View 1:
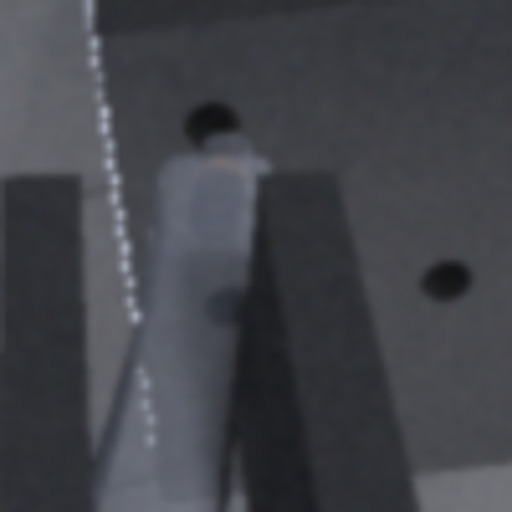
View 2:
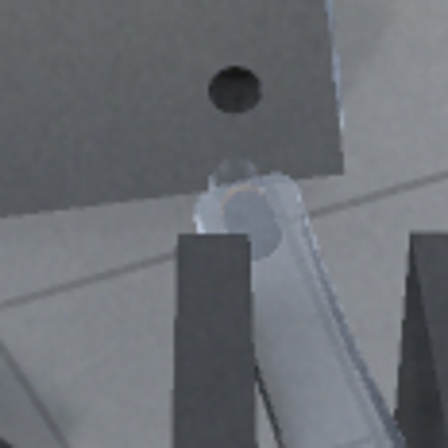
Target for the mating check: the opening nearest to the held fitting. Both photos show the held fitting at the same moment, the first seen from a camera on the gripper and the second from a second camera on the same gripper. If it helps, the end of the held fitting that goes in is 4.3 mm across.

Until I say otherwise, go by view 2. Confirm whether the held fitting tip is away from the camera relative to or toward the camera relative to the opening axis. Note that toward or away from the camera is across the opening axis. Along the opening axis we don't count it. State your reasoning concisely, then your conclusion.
View 2: tip at [233, 177], opening at [235, 91]
View 1: tip at [227, 153], opening at [211, 126]
Let g be the gap along the axis, d the offset away from view 2's camera, and s the offset to the right in view 2
s ≈ -0.4 mm
In view 2 it looks 7.6 mm out along the axis: 0.49 g + 0.87 d = 7.6
In view 1 it looks 2.4 mm out along the axis: 0.55 g - 0.82 d - 0.14 s = 2.4
Solving: g = 9.4 mm, d = 3.4 mm
So: away
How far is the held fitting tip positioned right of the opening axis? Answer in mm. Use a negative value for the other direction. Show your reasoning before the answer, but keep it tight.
Tip at [233, 177], opening at [235, 91]
Gap along the axis ≈ 9.4 mm
Pushed straight in, it lands at [231, 123]
Its miss has a component of 4.4 px left
Scale that way ≈ 10.65 px/mm
Offset = 4.4 / 10.65 = 0.4 mm
So: -0.4
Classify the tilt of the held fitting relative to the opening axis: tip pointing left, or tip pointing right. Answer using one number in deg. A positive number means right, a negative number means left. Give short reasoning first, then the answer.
Tip at [233, 177]
30 mm back along its center line: [318, 395]
If it were straight, that would be at [238, 398]
The difference has a component of 79.8 px right
At about 13.41 px/mm, that's 79.8 / 13.41 = 6.0 mm
Its rear end leans asin(6.0 / 30) = 12° that way, so its tip points left
So: -12
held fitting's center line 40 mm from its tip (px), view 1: [161, 487]
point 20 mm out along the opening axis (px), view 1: [232, 263]
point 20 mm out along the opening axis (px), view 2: [238, 211]
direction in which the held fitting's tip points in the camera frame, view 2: [-0.23, -0.63, 0.74]
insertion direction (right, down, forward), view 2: [-0.03, -0.64, 0.77]
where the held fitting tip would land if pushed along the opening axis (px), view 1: [217, 93]
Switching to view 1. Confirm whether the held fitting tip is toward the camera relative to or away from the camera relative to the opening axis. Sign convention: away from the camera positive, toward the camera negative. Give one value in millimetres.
-3.3
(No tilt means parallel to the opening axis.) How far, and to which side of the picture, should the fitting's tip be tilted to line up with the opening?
11° to the left
